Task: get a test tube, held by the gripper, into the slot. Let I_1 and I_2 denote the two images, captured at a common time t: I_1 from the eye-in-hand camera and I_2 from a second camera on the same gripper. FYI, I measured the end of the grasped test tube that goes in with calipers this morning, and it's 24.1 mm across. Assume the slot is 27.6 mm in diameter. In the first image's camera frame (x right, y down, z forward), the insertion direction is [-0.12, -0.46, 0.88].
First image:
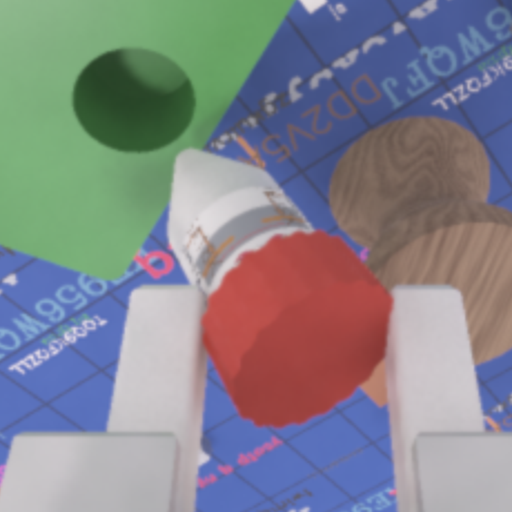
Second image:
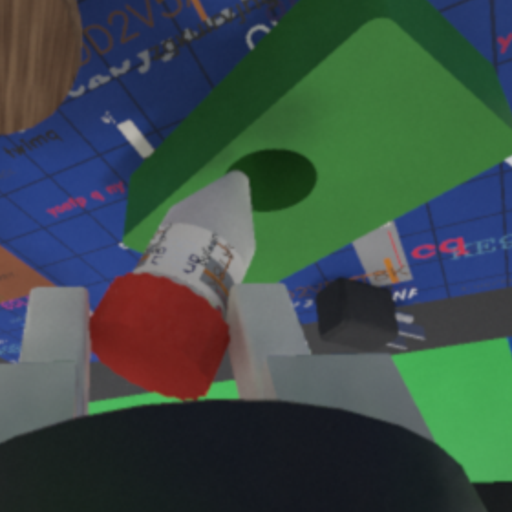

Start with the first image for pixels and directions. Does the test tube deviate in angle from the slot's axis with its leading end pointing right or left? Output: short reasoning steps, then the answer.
Leading end at (188, 160)
50 mm back along its center line: (289, 312)
If it were straight, that would be at (183, 331)
The difference has a component of 105.4 px right
At about 5.96 px/mm, that's 105.4 / 5.96 = 17.7 mm
Its back end leans asin(17.7 / 50) = 21° that way, so its leading end points left
So: Left
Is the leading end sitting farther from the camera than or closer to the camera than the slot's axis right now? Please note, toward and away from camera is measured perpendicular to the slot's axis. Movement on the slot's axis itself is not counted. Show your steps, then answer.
The first image: leading end at (188, 160), slot at (134, 102)
The second image: leading end at (237, 179), slot at (269, 182)
Let g be the gap along the axis, d the offset away from the first image's camera, and s the offset to the right in the first image
s ≈ 13.1 mm
In the first image it looks 11.0 mm out along the axis: 0.49 g + 0.87 d - 0.07 s = 11.0
In the second image it looks -1.7 mm out along the axis: 0.75 g - 0.6 d - 0.29 s = -1.7
Solving: g = 9.5 mm, d = 8.4 mm
So: Farther
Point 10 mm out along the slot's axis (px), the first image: (130, 124)
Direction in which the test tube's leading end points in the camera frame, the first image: [-0.46, -0.43, 0.77]
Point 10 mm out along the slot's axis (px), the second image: (270, 208)
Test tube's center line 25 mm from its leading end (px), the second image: (204, 245)
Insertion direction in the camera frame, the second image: [0.07, -0.86, 0.50]
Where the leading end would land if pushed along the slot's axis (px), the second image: (237, 154)
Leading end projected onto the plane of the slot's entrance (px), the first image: (188, 137)
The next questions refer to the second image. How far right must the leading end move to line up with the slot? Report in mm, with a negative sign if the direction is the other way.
8.7
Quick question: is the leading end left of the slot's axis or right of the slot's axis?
Left
